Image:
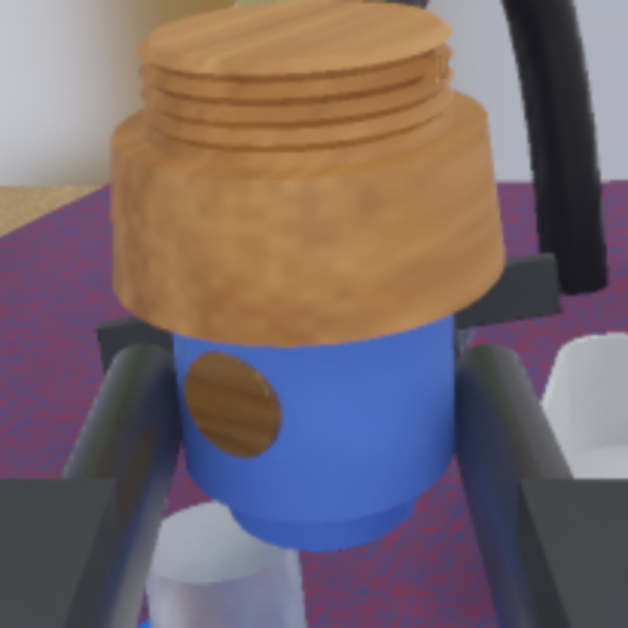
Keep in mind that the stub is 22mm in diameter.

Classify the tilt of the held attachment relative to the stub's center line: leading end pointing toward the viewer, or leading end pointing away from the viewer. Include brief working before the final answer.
If it were straight, the held attachment would be seen about 62° from end-on
It's seen about 57° from end-on
Its top leans 62 - 57 = 5° toward the viewer, so its leading end points away from the viewer
=> away
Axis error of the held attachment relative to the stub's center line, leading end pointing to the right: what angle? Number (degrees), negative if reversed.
-2
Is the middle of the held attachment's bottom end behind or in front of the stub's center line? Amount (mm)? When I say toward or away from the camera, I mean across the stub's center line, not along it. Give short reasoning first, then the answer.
Leading end at (323, 493), stub at (219, 538)
Gap along the axis ≈ 6.6 mm
Pushed straight on, it lands at (327, 536)
Its miss has a component of 12.6 px toward the viewer
Scale that way ≈ 3.71 px/mm
Offset = 12.6 / 3.71 = 3.4 mm
=> in front, 3.4 mm
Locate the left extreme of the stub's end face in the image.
(141, 549)
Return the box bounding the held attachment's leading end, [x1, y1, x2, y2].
[227, 441, 418, 552]
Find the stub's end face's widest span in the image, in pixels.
156 px
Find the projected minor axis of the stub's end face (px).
80 px
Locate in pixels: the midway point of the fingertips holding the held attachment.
(317, 400)
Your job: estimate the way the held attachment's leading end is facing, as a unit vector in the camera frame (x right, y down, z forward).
[0.06, 0.96, 0.27]
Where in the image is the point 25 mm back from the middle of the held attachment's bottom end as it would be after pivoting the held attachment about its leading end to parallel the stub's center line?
(306, 322)
